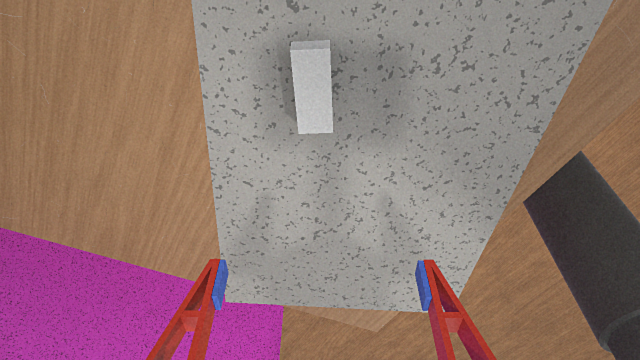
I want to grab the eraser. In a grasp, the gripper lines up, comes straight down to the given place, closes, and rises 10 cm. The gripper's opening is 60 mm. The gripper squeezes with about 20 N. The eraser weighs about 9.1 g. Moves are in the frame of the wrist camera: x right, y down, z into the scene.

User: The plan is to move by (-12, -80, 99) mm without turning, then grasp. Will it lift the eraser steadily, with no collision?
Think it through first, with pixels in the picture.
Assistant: Open fingertips: (245, 86) and (352, 86)
Their height above the table: 3 mm
Way in: clear.
The fingers overlap it by 8 mm from their tips.
Width at the pads: 20 mm
Once gripped, the pads press on it head-on.
Weight: about 9.1 g
Center of mass: (313, 89), 1 mm horizontally from the middle of where it's gripped
The pads can hold that.
Answer: Yes.

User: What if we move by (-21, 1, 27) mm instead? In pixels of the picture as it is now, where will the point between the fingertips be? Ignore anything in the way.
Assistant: (265, 253)

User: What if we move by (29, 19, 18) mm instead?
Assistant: (400, 307)

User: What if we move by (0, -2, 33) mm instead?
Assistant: (321, 244)
